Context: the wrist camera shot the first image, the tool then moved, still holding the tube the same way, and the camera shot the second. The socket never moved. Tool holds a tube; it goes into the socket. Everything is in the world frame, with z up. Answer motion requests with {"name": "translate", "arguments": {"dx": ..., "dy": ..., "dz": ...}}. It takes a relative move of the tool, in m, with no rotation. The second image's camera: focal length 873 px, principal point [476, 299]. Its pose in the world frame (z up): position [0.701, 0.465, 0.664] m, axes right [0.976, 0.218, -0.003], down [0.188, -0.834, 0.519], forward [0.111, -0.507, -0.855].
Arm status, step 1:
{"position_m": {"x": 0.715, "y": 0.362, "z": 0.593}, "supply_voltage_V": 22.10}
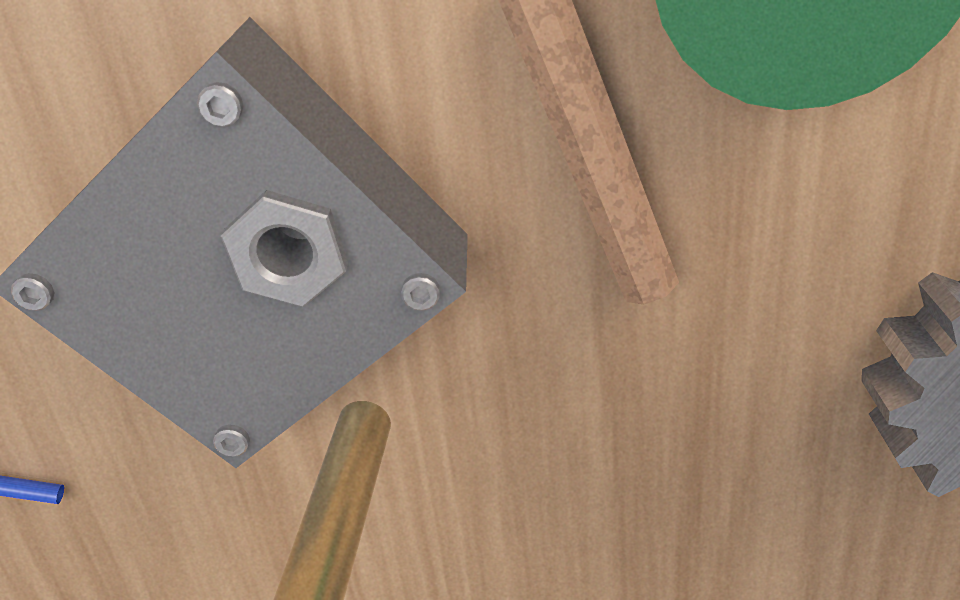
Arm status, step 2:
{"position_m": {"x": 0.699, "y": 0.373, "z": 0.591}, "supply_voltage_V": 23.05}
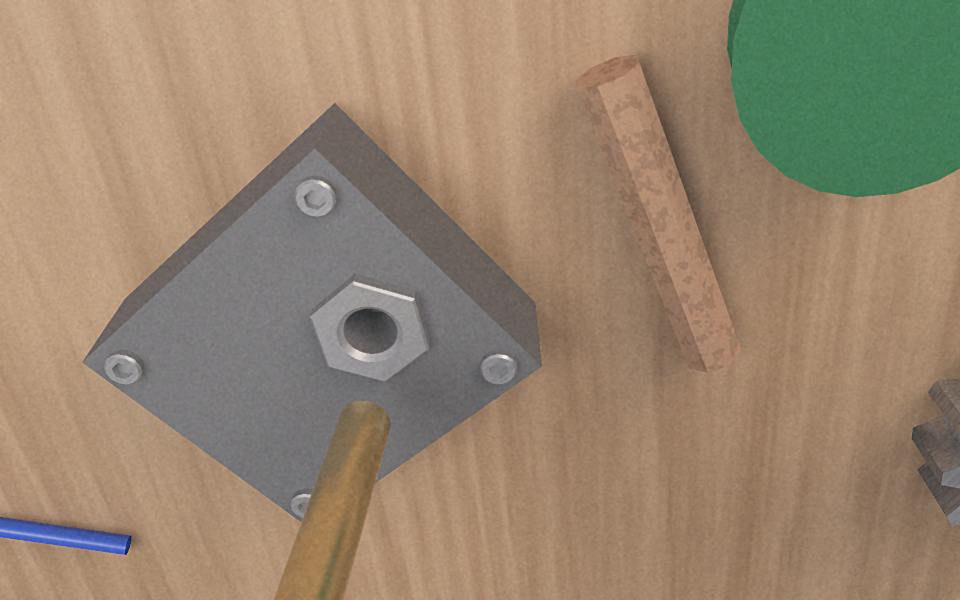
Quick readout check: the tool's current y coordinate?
0.373 m
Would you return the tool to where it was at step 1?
{"name": "translate", "arguments": {"dx": 0.016, "dy": -0.011, "dz": 0.002}}
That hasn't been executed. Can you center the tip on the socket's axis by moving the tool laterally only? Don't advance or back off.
{"name": "translate", "arguments": {"dx": -0.002, "dy": 0.007, "dz": 0.000}}
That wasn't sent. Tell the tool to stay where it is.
{"name": "translate", "arguments": {"dx": 0.000, "dy": 0.000, "dz": 0.000}}
